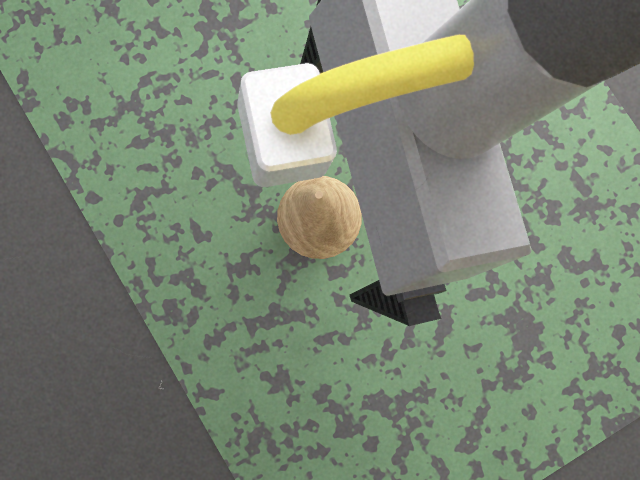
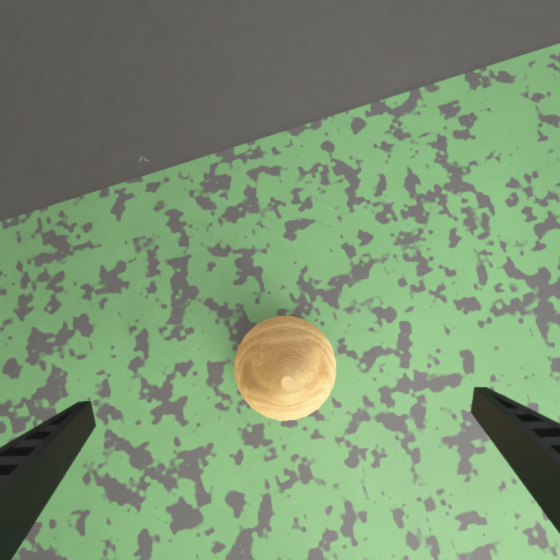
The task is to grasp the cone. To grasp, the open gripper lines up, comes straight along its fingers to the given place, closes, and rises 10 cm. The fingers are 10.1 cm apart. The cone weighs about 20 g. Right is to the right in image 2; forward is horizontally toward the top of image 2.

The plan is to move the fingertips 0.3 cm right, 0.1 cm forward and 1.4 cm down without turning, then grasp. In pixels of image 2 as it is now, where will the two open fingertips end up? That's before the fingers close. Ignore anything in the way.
(125, 399) and (457, 387)

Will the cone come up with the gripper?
No

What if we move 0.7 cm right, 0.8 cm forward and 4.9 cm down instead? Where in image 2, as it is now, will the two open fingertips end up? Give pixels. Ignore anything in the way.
(175, 366) and (424, 358)
